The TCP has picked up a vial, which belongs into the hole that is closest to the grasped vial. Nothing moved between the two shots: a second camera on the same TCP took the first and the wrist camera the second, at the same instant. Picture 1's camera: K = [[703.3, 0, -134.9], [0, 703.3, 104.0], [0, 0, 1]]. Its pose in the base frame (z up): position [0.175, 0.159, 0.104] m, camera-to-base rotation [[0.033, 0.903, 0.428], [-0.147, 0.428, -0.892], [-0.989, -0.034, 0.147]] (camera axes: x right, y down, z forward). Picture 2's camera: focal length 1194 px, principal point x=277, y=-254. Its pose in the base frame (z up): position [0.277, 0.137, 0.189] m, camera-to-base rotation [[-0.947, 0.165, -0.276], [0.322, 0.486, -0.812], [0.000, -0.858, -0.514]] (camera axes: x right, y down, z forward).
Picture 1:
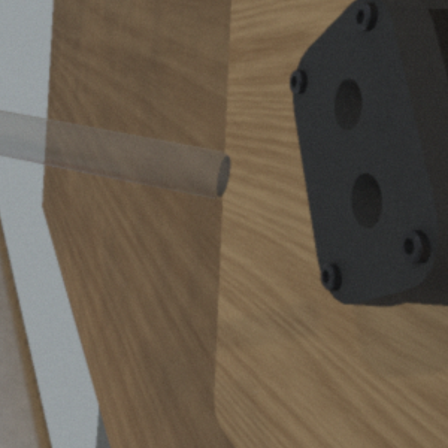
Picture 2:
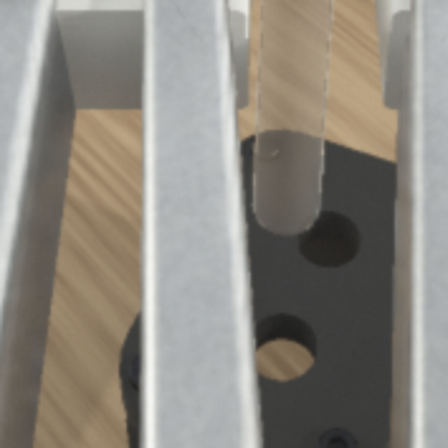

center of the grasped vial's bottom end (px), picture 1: x=223, y=176
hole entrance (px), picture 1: x=366, y=200
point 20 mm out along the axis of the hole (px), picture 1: x=242, y=194
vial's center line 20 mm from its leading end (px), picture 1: x=108, y=153
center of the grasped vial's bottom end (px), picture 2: x=285, y=212
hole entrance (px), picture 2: x=282, y=346
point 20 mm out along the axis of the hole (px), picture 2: x=282, y=250
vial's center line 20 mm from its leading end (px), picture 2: x=292, y=82
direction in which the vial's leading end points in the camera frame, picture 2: [-0.04, 0.93, 0.35]
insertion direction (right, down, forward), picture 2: [0.00, 0.86, 0.51]
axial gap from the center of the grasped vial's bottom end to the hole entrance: 22.4 mm
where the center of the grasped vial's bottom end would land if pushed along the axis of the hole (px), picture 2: x=285, y=320
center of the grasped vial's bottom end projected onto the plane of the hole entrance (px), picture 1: x=359, y=182
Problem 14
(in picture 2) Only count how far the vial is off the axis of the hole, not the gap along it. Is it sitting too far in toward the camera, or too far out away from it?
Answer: Too far out away from it
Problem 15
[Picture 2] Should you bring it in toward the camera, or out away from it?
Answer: In toward the camera
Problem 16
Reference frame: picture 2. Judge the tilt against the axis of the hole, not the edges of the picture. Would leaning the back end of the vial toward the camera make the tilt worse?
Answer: No
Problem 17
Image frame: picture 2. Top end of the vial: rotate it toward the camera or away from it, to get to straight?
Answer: Toward
